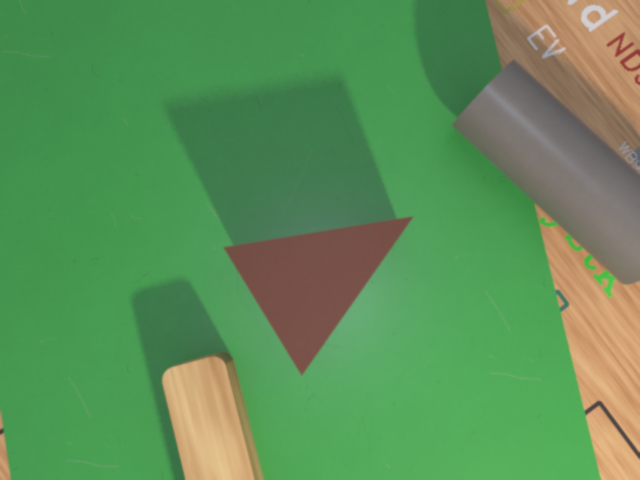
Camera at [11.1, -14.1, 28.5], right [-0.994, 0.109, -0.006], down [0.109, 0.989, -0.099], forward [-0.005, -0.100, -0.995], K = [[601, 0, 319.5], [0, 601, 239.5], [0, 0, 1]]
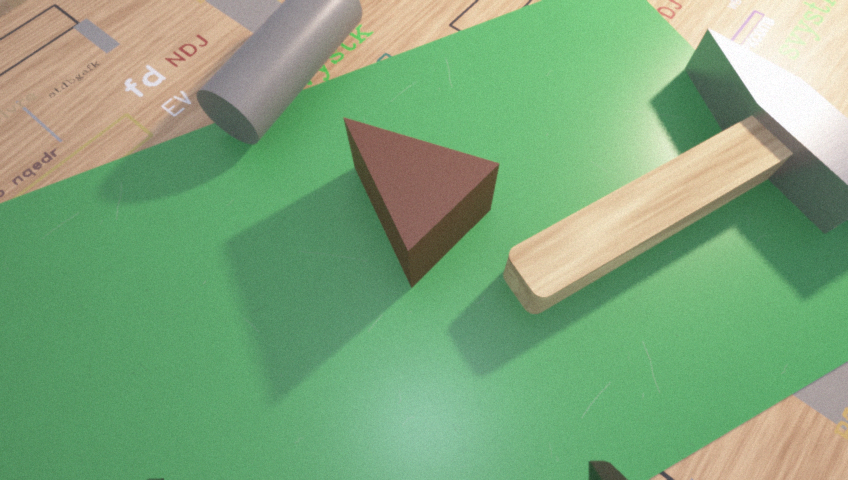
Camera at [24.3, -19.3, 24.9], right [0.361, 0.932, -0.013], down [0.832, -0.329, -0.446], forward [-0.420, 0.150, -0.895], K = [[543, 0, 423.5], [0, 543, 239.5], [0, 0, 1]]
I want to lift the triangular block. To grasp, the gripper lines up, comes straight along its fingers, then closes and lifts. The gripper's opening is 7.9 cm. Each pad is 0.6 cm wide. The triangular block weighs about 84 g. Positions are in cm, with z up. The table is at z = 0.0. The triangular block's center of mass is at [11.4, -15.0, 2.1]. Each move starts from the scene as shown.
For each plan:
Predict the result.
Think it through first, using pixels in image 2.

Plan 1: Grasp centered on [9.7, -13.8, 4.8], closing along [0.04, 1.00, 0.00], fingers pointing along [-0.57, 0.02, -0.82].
Open fingertips: [342, 154] and [505, 108]
Their height above the table: 4.8 cm
Way in: clear.
Between the pads: nothing. They close 0.4 cm short of it.
Answer: The fingers miss it, and close on air.

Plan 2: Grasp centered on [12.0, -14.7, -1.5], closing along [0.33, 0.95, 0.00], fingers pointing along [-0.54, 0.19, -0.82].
Open fingertips: [354, 242] and [500, 236]
Their height above the table: -1.5 cm
Way in: a finger hits the hammer at [515, 256].
Answer: A finger hits the hammer on the way in.
